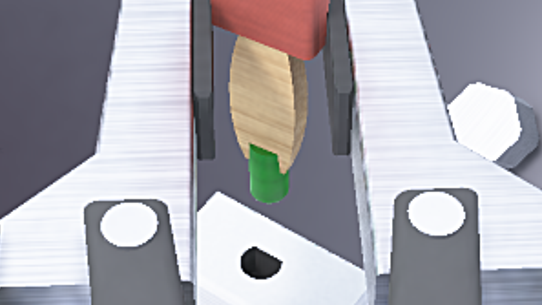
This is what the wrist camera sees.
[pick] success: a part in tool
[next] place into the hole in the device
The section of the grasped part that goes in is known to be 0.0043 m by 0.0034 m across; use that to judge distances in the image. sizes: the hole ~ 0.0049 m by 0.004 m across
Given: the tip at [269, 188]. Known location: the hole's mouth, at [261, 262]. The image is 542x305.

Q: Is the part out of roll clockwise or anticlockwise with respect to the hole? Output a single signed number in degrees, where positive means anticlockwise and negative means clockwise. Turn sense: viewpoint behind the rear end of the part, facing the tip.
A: +5
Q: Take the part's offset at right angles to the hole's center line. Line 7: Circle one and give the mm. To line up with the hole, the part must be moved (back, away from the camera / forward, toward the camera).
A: Forward, toward the camera, 1 mm
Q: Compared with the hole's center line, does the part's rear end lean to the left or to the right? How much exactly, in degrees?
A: 0°
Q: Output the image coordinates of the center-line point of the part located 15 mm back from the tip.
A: [268, 92]
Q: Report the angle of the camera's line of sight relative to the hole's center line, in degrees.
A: 38
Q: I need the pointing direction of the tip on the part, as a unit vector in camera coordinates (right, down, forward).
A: [0.01, 0.78, 0.62]
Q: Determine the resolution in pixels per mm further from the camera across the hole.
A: 7.1
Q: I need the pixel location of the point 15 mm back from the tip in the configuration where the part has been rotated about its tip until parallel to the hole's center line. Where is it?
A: [268, 92]
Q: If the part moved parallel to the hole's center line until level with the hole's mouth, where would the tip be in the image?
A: [270, 254]
